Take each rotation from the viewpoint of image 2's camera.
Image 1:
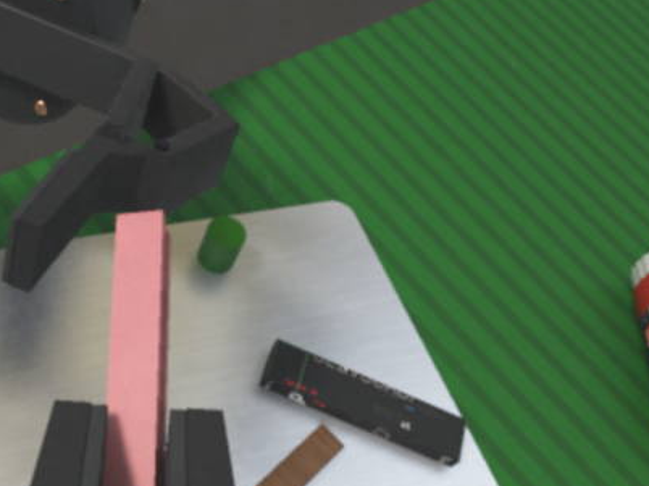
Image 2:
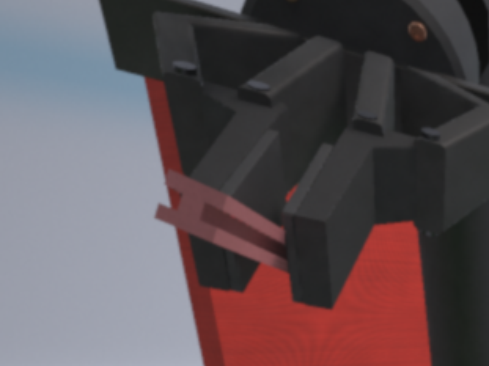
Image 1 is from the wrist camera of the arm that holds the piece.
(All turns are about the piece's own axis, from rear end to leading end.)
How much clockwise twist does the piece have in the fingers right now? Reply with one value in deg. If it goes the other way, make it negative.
14
